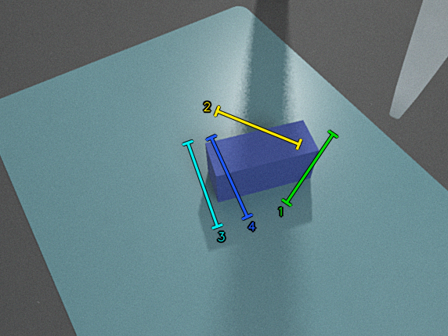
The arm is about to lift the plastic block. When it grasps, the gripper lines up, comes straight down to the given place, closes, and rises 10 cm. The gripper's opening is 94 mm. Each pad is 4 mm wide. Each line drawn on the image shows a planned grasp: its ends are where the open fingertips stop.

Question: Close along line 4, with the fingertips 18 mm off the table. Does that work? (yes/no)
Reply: yes
